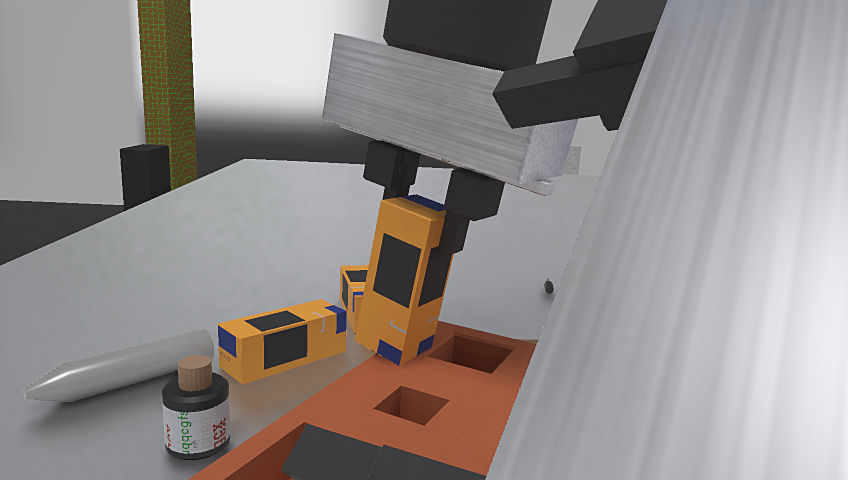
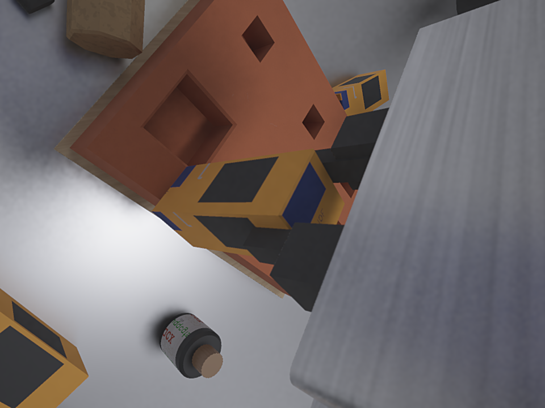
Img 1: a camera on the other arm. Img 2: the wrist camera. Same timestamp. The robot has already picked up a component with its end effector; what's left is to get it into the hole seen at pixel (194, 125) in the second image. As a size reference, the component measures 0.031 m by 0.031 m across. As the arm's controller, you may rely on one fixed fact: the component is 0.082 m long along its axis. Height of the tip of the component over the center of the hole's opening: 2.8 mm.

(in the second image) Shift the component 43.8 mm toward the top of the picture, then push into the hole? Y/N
No. Tilt the component's rear end 8° toward the bottom of the picture and 6° toward the viewer, pivoting on its tip. Twist it 7° anticlockwise, as seen from its rear end. Then make that move, and guide it straight in.
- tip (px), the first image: [393, 345]
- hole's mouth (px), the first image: [471, 351]
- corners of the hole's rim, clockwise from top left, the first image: [426, 354], [454, 332], [513, 347], [490, 372]
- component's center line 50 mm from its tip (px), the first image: [411, 263]
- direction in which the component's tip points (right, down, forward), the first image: [-0.20, 0.92, 0.33]
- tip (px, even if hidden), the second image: [189, 207]
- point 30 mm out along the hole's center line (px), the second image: [225, 122]
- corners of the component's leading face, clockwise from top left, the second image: [186, 168], [219, 203], [192, 244], [152, 211]
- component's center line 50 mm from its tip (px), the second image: [255, 207]
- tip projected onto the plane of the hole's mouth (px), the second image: [186, 206]
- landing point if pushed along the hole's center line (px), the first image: [393, 349]
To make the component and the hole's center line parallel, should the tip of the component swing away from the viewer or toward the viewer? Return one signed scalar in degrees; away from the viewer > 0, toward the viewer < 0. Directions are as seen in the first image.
-5
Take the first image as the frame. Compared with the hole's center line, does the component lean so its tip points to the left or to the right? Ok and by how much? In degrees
left, 9°
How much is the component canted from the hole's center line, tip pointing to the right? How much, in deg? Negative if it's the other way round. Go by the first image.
-9
